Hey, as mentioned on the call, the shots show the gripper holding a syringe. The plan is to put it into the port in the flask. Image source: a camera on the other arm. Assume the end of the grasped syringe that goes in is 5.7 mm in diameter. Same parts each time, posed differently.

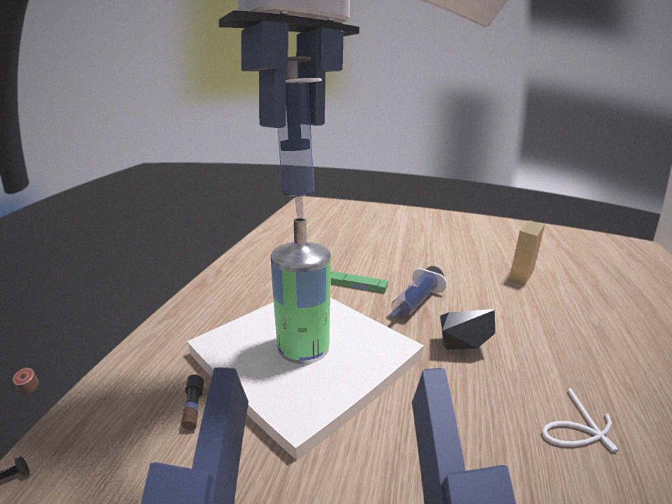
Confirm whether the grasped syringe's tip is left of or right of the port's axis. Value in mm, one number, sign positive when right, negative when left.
0.2
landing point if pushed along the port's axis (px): (300, 219)
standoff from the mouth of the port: 2.1 mm

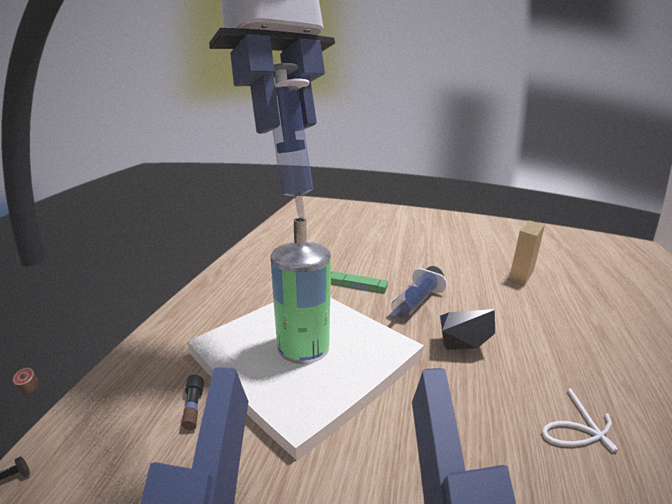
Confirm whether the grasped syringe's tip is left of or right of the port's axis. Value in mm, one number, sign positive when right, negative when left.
1.2
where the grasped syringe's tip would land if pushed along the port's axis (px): (301, 219)
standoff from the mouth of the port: 1.3 mm

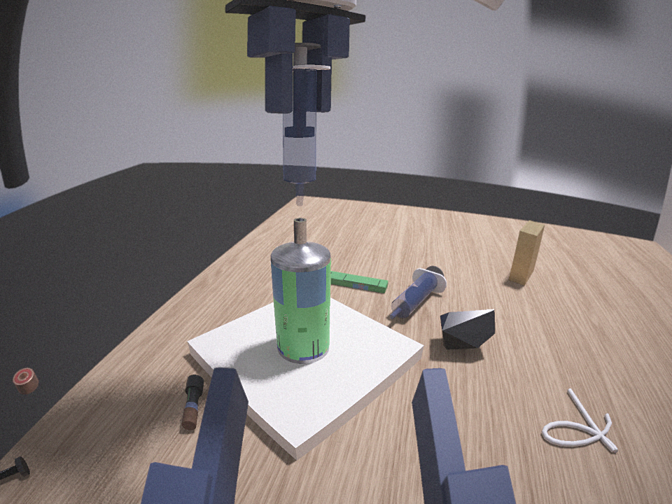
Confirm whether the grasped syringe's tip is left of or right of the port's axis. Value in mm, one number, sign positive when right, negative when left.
0.0
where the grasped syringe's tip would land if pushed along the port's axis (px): (300, 219)
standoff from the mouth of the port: 11.0 mm

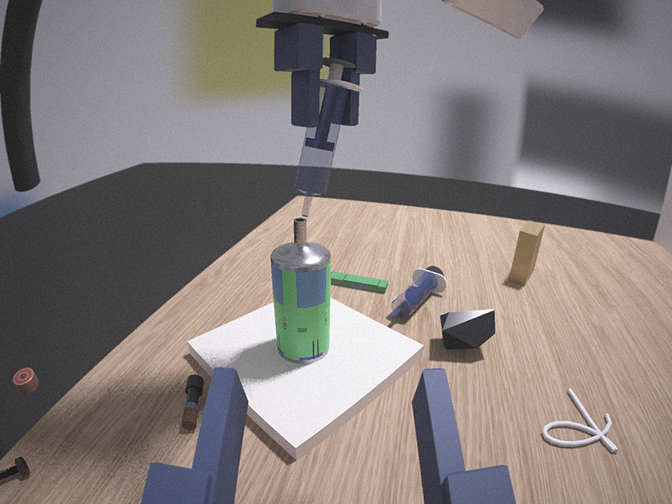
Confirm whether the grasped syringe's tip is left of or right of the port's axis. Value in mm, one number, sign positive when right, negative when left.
3.4
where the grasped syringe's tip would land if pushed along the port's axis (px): (304, 220)
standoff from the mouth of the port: 3.1 mm

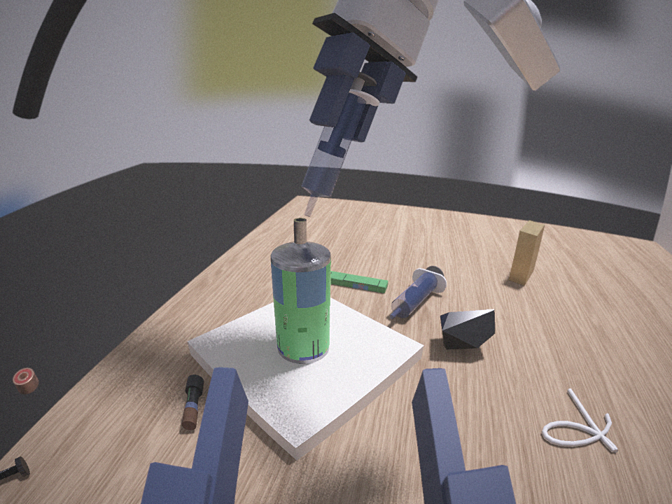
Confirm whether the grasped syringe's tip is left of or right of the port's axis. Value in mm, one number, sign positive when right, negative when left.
5.1
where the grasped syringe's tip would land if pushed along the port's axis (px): (307, 217)
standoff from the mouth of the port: 1.1 mm

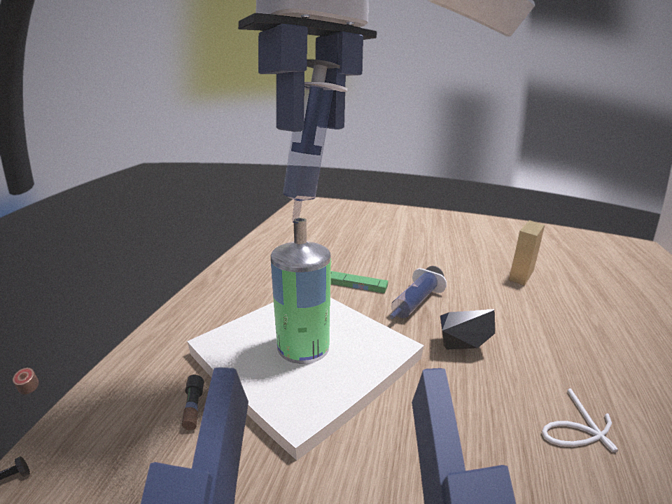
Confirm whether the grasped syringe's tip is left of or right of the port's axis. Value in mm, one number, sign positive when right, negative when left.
-3.4
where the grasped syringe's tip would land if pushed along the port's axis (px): (295, 223)
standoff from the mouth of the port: 0.6 mm

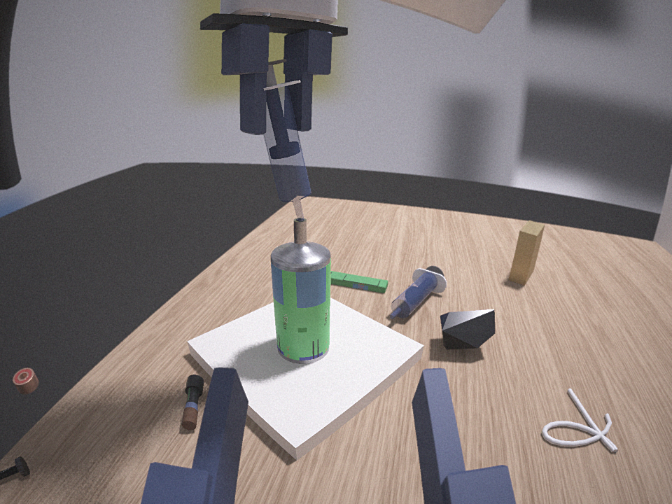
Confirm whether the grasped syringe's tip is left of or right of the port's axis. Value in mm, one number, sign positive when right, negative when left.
0.7
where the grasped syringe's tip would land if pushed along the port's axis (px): (301, 220)
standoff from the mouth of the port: 0.6 mm

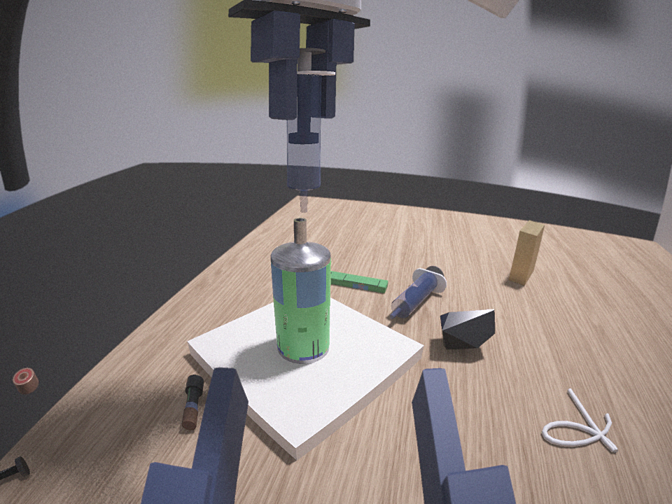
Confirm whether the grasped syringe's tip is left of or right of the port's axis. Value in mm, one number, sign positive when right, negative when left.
2.8
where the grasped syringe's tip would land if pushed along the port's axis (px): (304, 221)
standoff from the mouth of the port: 7.1 mm
